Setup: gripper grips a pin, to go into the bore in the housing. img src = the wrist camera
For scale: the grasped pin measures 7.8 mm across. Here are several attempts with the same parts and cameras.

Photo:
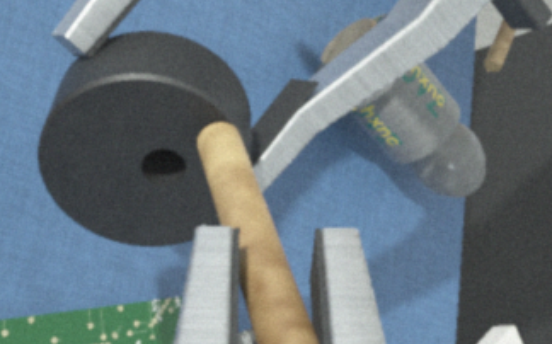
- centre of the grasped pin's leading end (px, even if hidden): [217, 138]
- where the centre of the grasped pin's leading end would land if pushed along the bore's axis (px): [218, 135]

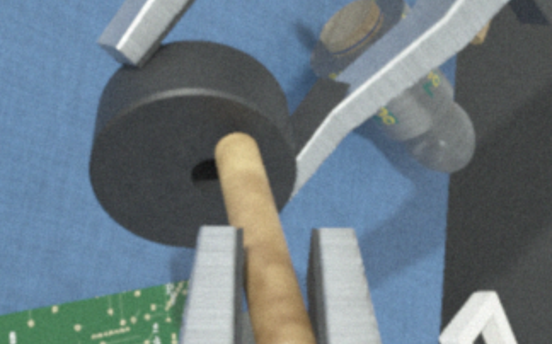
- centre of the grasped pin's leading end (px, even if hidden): [235, 149]
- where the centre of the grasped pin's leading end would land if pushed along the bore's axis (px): [235, 141]

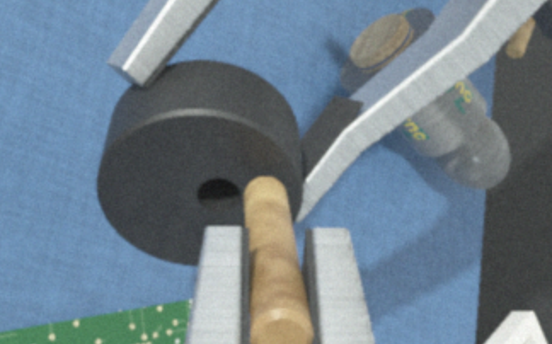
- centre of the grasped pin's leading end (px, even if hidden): [265, 195]
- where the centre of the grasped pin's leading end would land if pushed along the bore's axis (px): [264, 184]

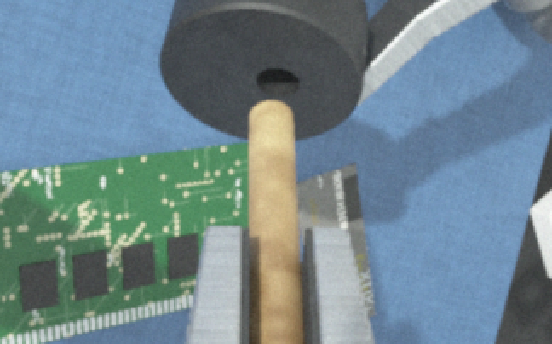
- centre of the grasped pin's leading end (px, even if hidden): [271, 114]
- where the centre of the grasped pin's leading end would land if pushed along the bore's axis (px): [279, 65]

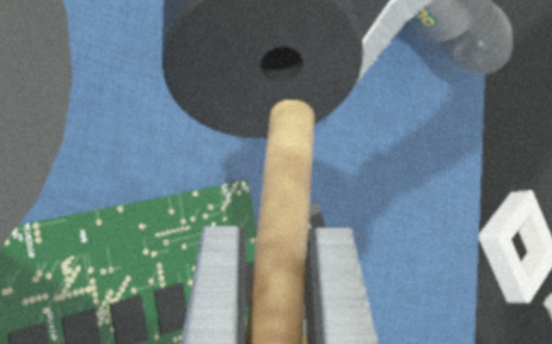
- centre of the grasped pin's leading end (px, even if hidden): [292, 113]
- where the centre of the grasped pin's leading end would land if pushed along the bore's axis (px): [282, 54]

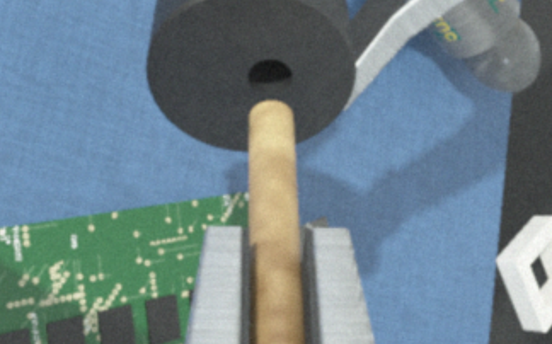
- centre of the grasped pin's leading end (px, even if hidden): [271, 114]
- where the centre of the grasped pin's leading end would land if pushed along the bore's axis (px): [270, 77]

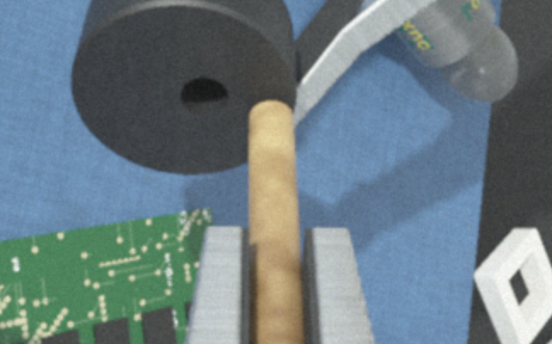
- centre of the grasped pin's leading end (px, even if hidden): [271, 114]
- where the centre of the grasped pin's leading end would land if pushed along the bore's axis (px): [271, 112]

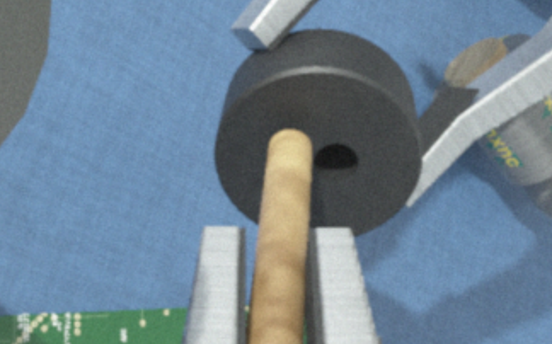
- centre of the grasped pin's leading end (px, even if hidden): [290, 145]
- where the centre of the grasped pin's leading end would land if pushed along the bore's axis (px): [291, 136]
